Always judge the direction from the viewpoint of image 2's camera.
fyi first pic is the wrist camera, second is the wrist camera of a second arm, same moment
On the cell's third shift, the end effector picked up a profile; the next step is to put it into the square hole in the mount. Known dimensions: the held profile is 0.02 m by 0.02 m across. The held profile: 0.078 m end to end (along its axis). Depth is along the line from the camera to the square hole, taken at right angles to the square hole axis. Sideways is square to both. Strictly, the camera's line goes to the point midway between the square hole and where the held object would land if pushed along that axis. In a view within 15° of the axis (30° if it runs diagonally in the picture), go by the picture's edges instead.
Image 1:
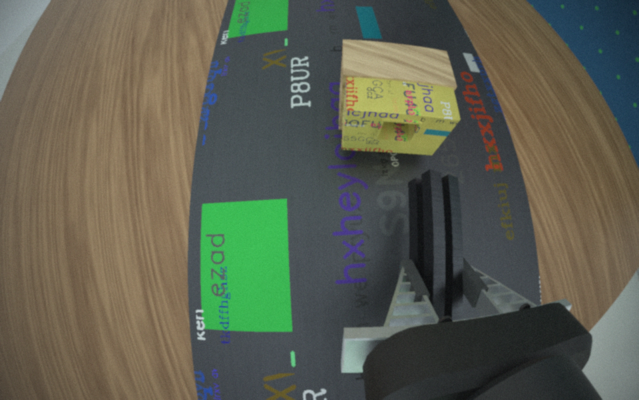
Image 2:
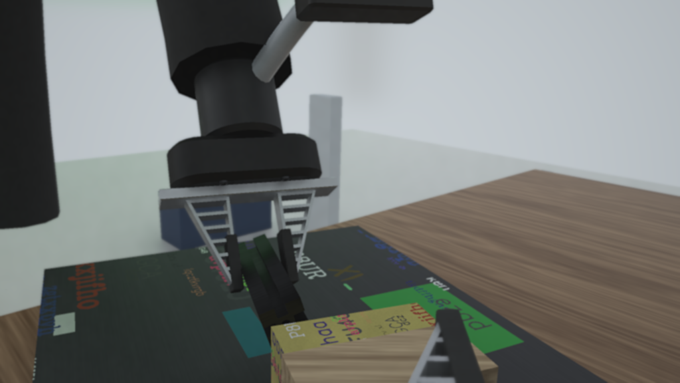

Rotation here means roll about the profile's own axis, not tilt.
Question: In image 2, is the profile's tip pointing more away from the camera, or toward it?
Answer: Toward

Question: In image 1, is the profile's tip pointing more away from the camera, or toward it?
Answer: Away

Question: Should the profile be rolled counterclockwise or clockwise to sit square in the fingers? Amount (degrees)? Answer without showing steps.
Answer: 18.3 deg clockwise

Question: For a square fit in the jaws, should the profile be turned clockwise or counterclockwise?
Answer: Clockwise
